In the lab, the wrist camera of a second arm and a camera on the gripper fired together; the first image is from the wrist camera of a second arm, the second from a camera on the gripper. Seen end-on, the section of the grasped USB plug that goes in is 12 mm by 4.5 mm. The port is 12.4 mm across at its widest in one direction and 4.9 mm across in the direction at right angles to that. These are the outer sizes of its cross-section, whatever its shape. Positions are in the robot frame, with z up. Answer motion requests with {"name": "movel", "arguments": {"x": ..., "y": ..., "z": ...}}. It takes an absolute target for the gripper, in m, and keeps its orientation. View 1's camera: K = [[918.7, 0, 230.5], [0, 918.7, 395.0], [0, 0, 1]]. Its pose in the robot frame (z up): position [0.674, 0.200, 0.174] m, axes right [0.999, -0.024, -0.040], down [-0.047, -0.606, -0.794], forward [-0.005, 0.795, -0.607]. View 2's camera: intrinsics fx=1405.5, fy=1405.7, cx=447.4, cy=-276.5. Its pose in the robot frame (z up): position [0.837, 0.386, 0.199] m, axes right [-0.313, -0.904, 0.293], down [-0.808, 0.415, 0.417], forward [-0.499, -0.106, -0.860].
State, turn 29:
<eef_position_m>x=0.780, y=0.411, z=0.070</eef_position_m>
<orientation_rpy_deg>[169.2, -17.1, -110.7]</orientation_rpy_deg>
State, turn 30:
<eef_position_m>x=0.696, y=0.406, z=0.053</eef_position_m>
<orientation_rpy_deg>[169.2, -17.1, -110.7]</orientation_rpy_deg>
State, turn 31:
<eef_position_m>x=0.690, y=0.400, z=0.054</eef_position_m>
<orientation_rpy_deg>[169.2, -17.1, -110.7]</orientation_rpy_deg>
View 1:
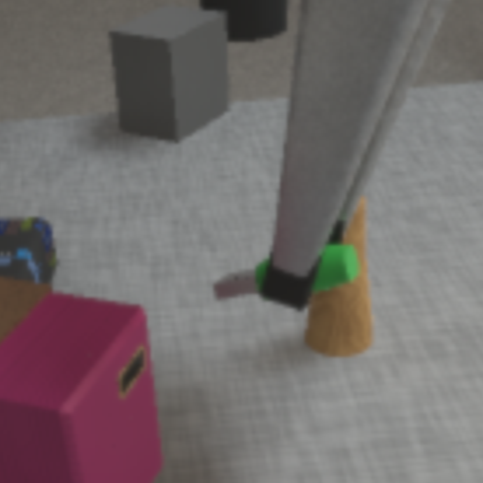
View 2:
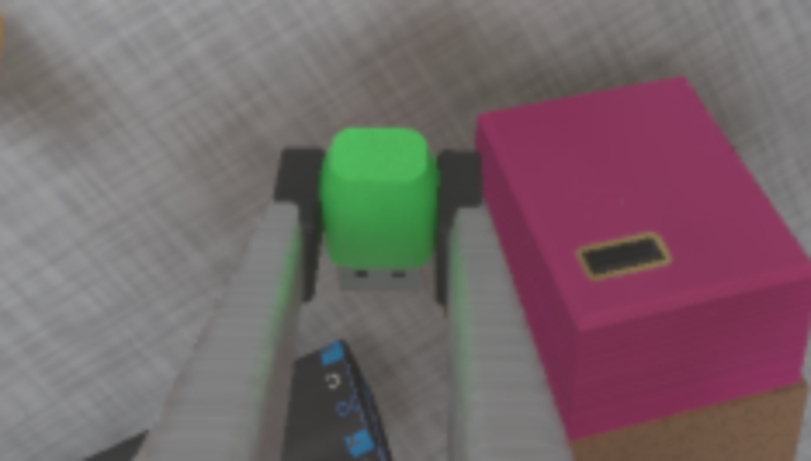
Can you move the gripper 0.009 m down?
{"name": "movel", "arguments": {"x": 0.690, "y": 0.400, "z": 0.045}}
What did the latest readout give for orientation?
[169.2, -17.1, -110.7]
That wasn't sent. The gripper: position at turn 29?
x=0.780, y=0.411, z=0.070
